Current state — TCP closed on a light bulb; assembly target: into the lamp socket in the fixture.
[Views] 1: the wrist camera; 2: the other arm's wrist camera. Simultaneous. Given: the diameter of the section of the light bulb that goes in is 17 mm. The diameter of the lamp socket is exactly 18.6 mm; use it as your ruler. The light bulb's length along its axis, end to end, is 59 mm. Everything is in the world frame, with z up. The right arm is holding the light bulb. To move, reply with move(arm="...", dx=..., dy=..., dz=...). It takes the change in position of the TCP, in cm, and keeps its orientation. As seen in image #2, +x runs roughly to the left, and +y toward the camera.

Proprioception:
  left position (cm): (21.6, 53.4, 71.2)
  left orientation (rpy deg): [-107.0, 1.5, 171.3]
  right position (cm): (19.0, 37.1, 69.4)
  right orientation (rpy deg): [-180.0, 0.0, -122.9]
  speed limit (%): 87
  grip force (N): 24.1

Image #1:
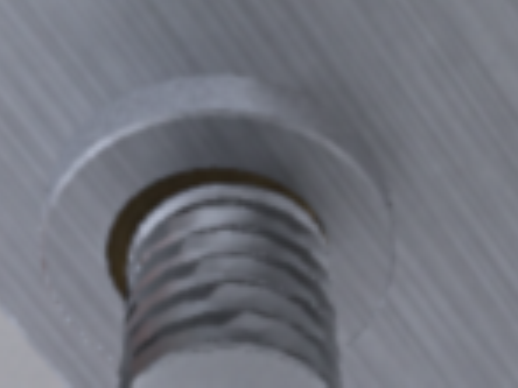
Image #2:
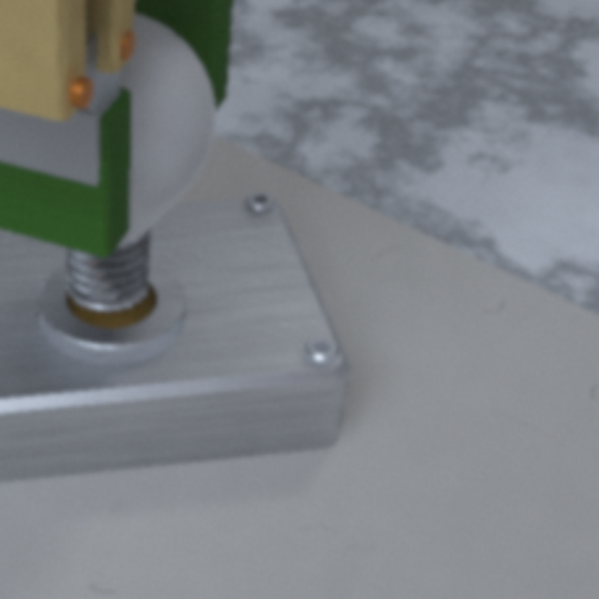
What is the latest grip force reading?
24.1 N

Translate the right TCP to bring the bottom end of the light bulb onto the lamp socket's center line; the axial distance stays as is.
move(arm="right", dx=-0.1, dy=0.2, dz=0.0)

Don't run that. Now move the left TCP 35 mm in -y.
move(arm="left", dx=0.0, dy=-3.5, dz=0.0)
